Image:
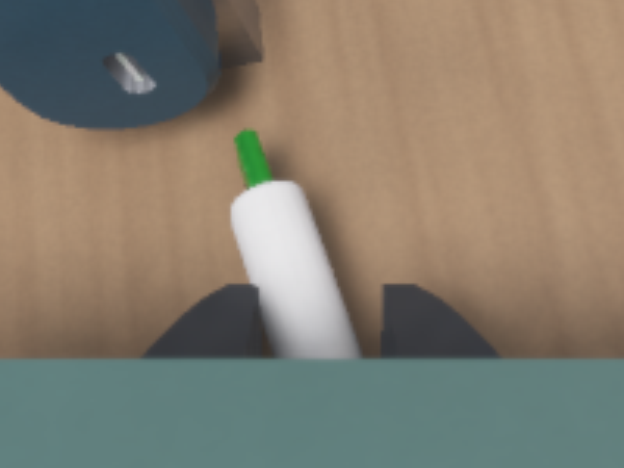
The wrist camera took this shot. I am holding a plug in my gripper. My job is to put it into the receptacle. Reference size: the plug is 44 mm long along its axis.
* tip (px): (247, 148)
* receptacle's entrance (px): (129, 73)
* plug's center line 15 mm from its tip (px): (289, 274)
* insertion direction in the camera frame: [-0.11, -0.89, 0.45]
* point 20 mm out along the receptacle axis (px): (135, 265)
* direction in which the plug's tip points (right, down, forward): [-0.31, -0.80, 0.52]
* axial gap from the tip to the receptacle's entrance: 6 mm
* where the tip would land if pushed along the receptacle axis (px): (243, 99)

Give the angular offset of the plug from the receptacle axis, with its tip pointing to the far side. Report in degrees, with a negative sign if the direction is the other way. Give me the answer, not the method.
7

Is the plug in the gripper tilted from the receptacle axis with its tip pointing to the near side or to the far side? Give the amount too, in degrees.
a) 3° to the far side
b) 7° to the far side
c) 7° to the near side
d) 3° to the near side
b

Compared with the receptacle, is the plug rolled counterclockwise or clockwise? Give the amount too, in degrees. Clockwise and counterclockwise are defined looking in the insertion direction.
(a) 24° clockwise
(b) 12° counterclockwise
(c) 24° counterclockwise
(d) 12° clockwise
d

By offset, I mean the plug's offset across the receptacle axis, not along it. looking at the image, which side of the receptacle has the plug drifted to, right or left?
right

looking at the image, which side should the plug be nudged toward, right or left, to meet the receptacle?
left

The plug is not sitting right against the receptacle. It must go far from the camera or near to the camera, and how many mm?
Near to the camera, by 8 mm.

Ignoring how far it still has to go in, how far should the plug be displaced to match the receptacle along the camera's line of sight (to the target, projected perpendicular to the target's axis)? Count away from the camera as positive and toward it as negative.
-8 mm

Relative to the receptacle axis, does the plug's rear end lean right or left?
right

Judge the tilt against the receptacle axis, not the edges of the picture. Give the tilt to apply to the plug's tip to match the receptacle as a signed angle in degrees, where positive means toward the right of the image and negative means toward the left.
+12°
